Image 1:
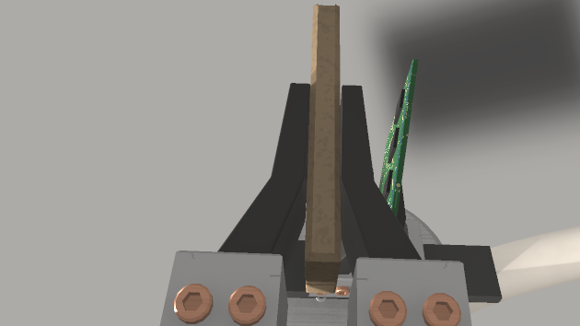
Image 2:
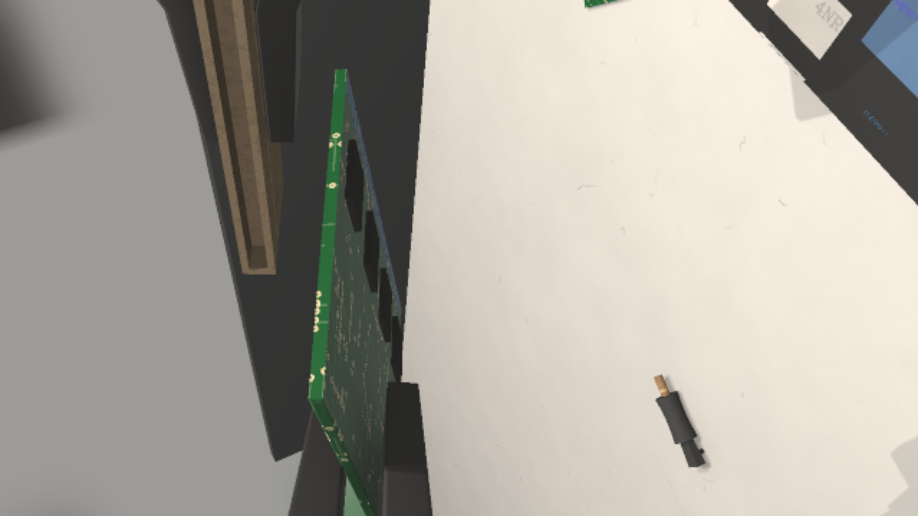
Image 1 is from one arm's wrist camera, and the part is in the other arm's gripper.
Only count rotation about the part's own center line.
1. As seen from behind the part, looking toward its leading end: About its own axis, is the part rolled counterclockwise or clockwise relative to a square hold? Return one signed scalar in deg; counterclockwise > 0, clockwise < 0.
11
